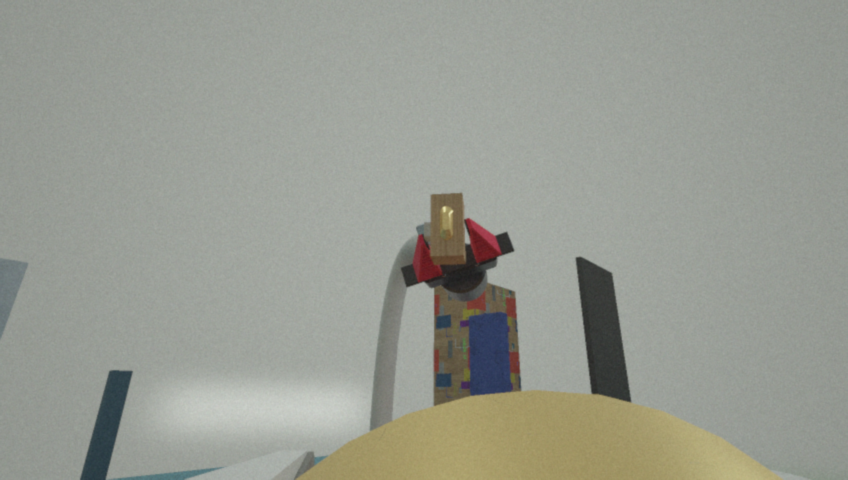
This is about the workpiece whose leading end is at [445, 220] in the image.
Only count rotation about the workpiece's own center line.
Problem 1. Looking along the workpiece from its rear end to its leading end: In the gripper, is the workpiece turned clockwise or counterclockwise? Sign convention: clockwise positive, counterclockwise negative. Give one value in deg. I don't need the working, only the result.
-17
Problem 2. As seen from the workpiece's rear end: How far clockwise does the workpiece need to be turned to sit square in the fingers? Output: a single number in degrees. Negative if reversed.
17
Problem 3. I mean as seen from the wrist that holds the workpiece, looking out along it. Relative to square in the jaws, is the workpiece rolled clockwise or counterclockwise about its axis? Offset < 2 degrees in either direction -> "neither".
counterclockwise
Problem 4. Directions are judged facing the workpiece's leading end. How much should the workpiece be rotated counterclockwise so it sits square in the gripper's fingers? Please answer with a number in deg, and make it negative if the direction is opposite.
17
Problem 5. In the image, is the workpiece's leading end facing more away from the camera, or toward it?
toward
